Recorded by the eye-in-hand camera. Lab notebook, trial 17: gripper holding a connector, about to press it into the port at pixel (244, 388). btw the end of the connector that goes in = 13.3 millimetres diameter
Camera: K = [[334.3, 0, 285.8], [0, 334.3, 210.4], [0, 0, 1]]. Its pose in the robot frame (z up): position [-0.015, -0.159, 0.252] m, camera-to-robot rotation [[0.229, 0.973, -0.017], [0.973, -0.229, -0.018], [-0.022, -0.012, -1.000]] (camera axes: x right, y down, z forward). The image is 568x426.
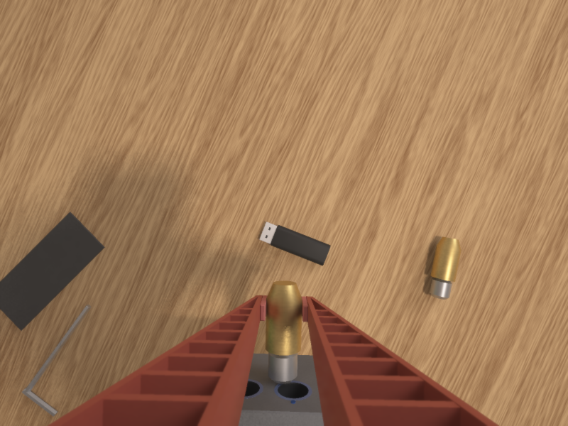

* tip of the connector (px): (282,378)
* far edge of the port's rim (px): (245,380)
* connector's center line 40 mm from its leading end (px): (284,290)
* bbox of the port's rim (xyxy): [228, 380, 259, 396]
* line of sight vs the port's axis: 63 degrees
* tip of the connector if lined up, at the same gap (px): (244,385)
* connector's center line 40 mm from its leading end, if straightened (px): (284,290)
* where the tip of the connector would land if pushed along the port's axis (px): (282,381)

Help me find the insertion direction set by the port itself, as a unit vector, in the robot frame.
[0.97, -0.25, 0.00]

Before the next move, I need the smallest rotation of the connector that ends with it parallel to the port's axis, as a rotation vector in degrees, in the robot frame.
[0, 0, 0]

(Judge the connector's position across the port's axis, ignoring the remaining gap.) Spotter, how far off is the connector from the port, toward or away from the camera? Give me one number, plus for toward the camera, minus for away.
-6 mm

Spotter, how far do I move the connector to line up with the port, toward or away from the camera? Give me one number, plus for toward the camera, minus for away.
+6 mm

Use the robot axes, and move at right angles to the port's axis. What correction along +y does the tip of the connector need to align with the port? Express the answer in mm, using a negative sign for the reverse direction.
-16

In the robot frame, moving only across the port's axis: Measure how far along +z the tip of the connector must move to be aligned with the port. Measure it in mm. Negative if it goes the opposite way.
+7
